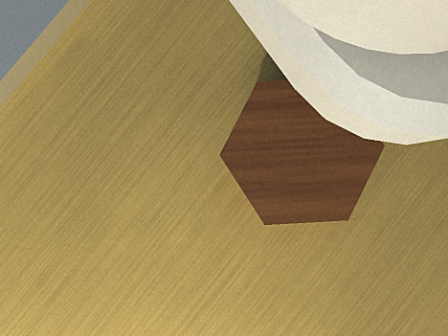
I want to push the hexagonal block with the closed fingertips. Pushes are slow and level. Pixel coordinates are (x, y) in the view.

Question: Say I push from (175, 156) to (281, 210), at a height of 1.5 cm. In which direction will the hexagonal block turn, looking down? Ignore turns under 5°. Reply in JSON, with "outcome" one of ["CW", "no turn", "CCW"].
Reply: {"outcome": "CCW"}
